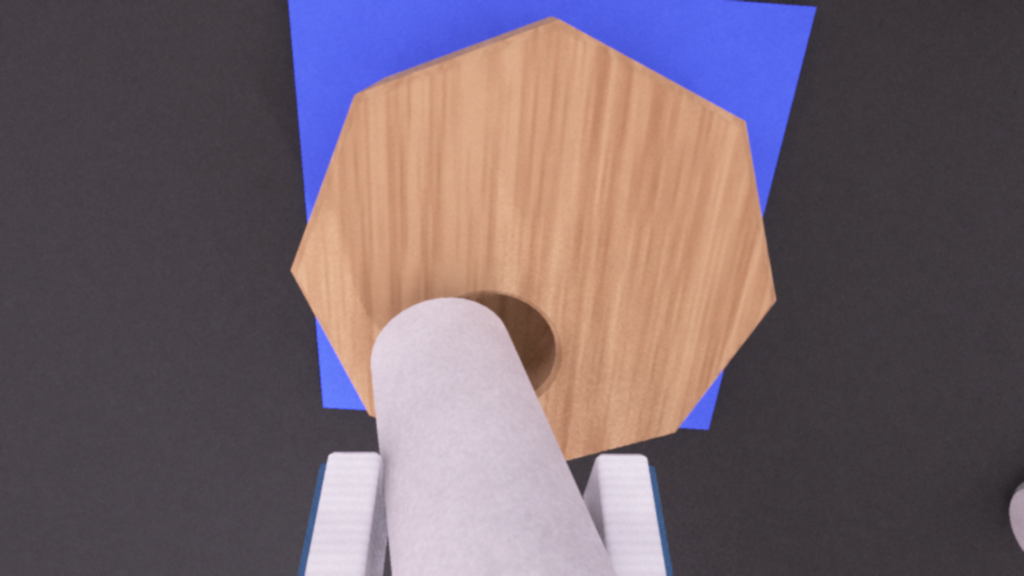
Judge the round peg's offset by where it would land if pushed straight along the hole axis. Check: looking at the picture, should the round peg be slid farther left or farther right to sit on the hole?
Farther right
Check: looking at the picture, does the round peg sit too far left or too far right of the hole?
Too far left
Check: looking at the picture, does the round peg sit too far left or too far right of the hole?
Too far left
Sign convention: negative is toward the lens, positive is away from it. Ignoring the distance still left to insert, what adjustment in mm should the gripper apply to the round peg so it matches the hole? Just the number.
3
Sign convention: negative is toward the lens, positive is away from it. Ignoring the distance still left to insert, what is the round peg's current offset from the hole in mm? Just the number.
-3
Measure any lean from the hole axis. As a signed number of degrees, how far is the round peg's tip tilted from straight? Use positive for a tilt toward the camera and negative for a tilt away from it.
+3.0°
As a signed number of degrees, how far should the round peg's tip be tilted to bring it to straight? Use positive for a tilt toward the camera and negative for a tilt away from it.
-3.0°
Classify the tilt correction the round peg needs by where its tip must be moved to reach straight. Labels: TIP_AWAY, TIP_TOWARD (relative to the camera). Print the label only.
TIP_AWAY
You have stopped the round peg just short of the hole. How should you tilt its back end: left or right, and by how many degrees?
Left, 16.0°
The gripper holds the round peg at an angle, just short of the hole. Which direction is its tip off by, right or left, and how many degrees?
Left, 16.0 degrees
